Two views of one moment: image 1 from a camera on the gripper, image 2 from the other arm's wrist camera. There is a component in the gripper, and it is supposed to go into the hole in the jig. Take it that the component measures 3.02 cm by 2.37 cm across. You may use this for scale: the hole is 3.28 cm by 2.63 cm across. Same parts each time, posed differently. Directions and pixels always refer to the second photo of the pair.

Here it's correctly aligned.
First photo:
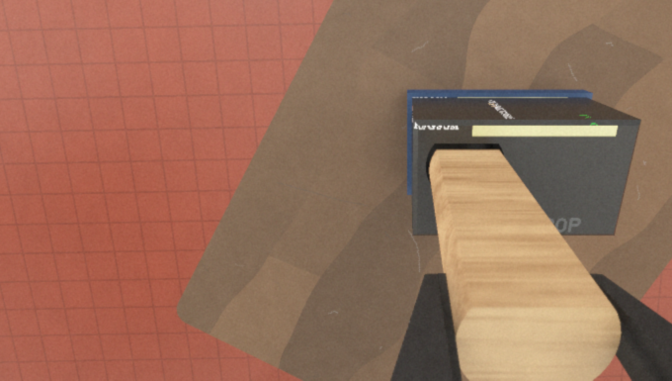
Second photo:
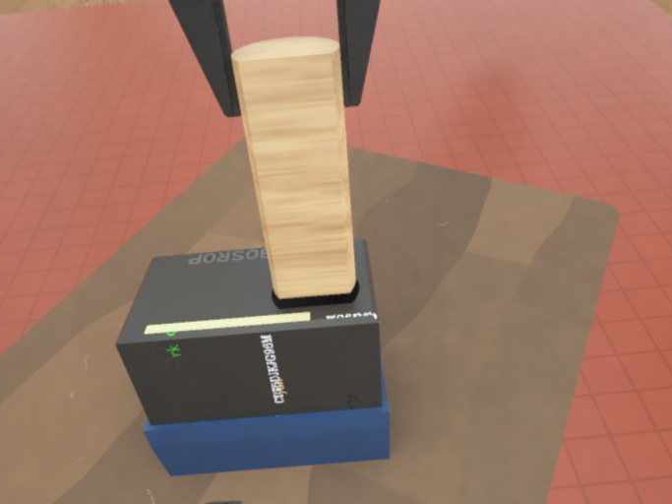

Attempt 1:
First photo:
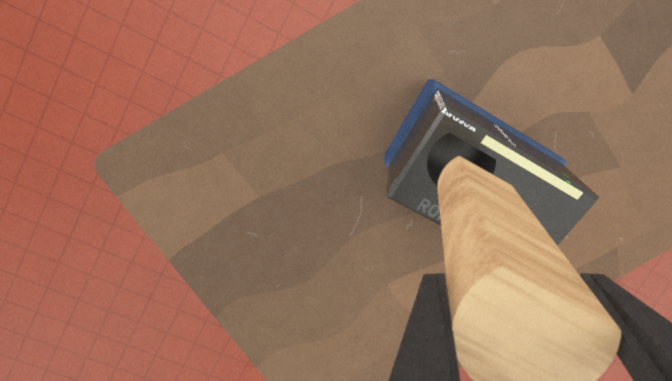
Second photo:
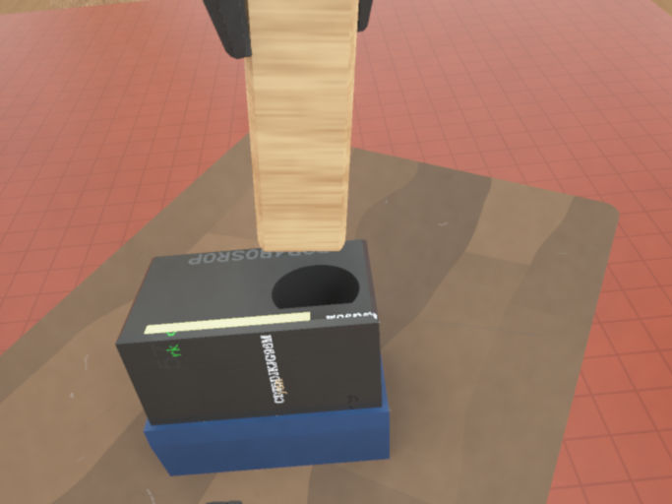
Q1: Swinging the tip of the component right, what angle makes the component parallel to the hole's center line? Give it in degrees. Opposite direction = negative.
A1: 6

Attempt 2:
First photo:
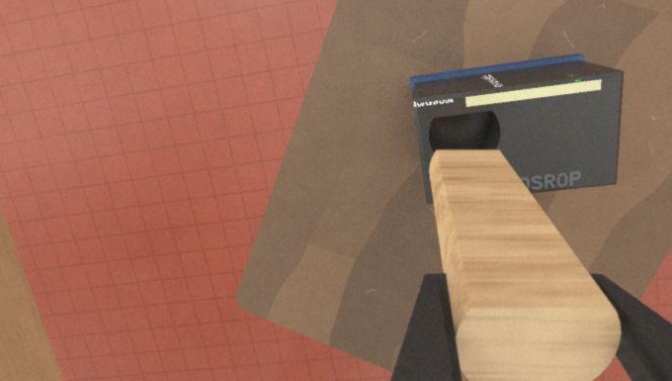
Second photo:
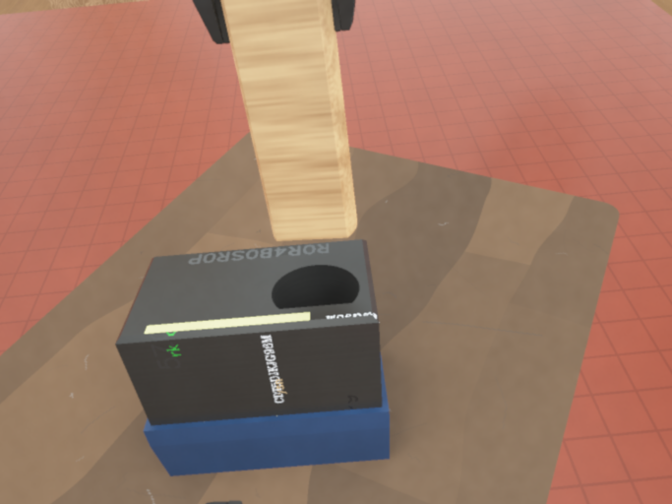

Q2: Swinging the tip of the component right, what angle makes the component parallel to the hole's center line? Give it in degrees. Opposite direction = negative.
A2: -3

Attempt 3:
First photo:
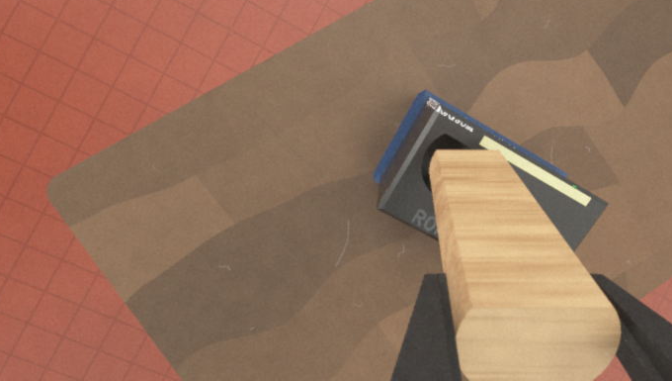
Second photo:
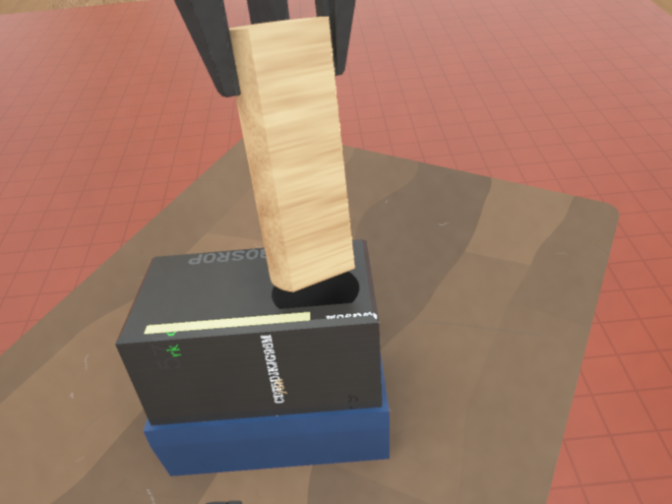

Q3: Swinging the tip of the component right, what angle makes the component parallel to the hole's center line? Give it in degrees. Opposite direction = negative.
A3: -1

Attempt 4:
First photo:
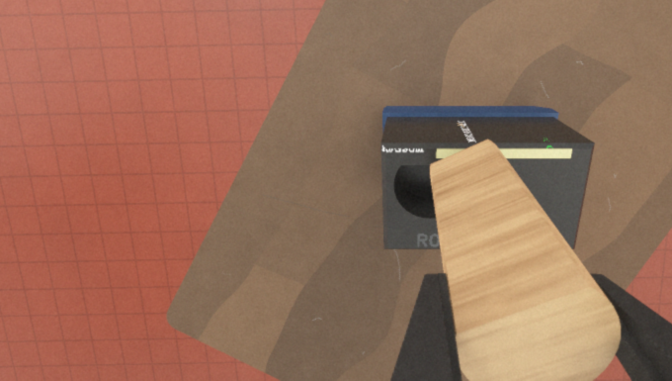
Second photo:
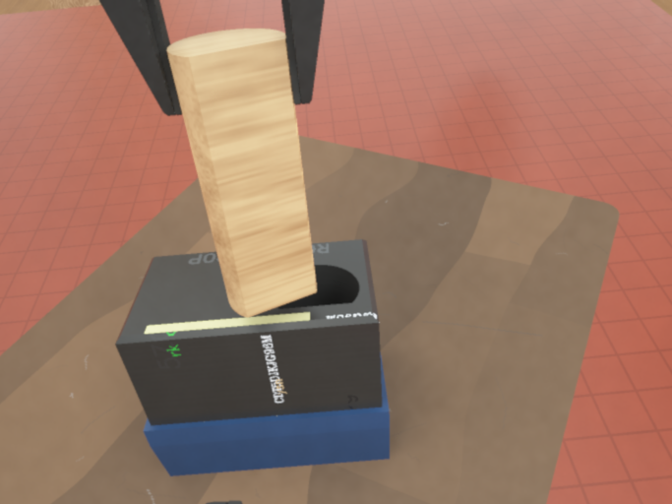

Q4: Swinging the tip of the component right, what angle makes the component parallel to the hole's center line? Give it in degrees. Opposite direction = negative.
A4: 0

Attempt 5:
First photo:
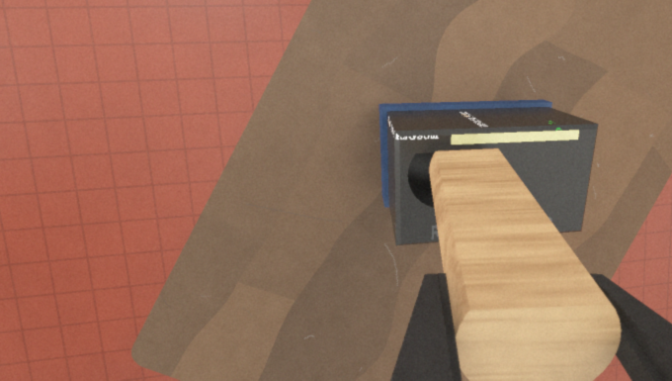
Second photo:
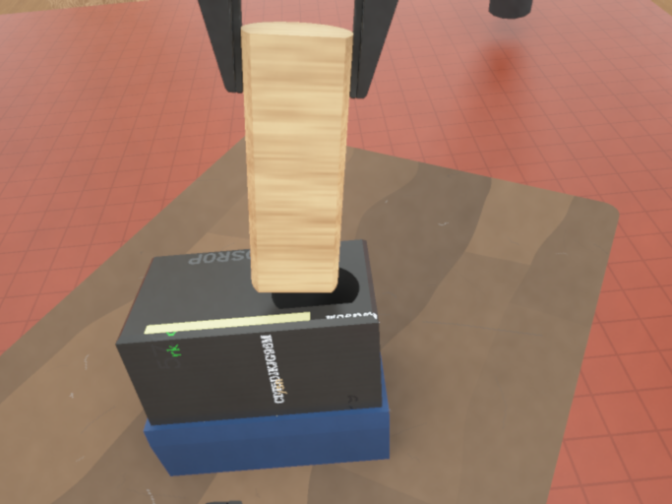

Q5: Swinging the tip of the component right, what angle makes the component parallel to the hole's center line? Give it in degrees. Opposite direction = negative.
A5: 8
